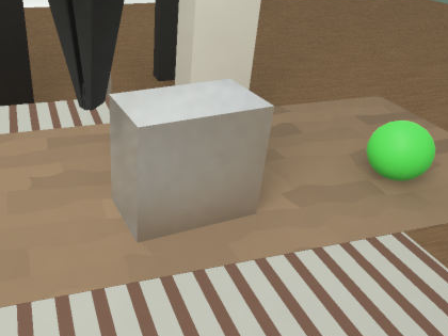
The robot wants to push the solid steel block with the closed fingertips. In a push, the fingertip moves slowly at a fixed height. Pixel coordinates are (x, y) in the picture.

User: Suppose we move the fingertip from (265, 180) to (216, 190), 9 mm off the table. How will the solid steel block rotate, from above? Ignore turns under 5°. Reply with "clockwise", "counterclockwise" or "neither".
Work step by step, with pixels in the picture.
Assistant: In the picture, it goes mostly left.
The center of mass is at (185, 156). Projected to the push's height, it's at (183, 197).
The push's line passes through the center of mass.
Pushing left, through the center of mass, slides it with almost no turn.
Answer: neither
